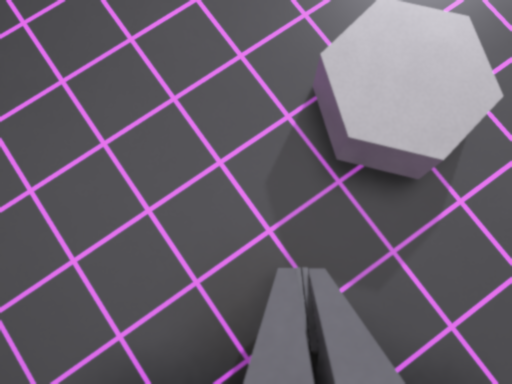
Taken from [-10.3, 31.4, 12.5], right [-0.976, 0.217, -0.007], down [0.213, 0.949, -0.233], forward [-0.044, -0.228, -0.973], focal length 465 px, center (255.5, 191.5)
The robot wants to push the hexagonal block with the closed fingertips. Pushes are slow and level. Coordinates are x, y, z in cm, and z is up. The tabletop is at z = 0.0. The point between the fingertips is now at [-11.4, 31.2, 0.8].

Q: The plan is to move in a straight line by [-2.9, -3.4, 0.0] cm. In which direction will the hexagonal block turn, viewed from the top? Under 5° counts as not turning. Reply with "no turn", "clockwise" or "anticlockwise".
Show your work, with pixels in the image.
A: The push goes from [300, 284] to [375, 134].
In the image, it goes mostly up.
The center of mass is at [400, 90].
The push's line passes through the center of mass.
Pushing up, through the center of mass, slides it with almost no turn.
Answer: no turn
